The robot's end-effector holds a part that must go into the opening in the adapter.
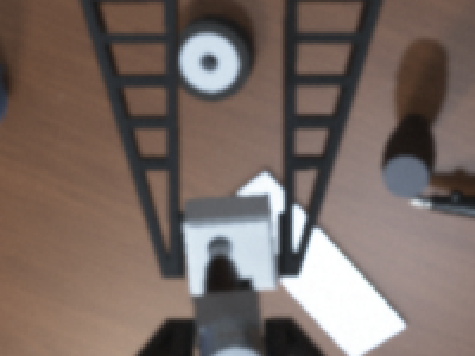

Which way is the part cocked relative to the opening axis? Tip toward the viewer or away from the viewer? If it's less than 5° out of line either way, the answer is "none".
none
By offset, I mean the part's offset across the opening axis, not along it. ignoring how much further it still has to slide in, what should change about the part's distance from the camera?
make it farther
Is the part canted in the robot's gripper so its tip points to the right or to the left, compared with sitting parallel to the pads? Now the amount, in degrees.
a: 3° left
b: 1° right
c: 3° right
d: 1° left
a
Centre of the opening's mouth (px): (220, 248)
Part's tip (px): (219, 256)
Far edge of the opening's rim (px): (220, 260)
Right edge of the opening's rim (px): (233, 248)
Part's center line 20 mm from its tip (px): (224, 294)
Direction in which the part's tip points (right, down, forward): [-0.05, -0.39, 0.92]
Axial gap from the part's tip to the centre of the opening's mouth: 8.5 mm
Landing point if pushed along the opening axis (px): (218, 241)
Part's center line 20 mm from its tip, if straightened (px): (219, 294)
